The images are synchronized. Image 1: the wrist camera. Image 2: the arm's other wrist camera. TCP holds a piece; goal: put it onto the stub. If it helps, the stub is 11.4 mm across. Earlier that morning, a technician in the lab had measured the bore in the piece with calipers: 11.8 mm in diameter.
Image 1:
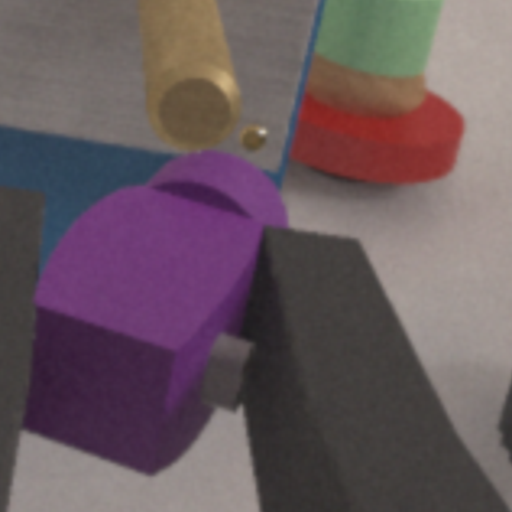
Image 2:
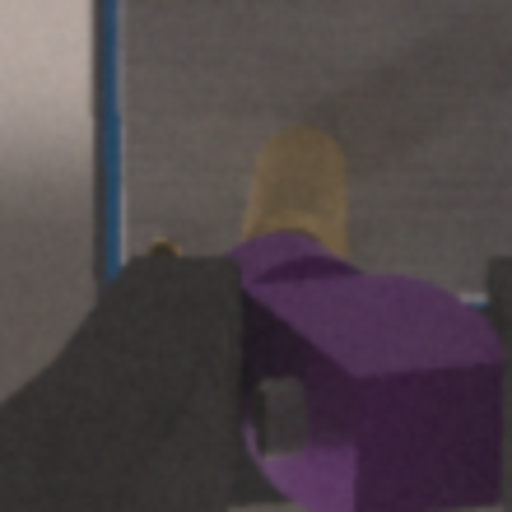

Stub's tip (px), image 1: [194, 111]
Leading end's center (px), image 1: [216, 221]
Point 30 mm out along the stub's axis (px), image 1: [213, 224]
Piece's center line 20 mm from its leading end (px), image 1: [156, 302]
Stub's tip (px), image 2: [290, 268]
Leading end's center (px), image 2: [273, 316]
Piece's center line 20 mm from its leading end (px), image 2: [351, 378]
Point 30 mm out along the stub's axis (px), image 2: [282, 348]
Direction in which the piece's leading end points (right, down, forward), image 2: [-0.35, -0.25, 0.90]
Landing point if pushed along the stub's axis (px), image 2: [281, 251]
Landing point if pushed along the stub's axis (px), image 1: [199, 126]

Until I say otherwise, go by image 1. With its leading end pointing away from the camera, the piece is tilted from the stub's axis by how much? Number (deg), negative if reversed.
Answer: 8

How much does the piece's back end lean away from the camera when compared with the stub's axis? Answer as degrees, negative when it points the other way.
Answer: -8

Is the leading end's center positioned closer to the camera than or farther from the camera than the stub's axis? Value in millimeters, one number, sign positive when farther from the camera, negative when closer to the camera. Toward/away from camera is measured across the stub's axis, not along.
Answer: 1.9

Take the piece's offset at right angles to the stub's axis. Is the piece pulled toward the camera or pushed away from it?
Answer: pushed
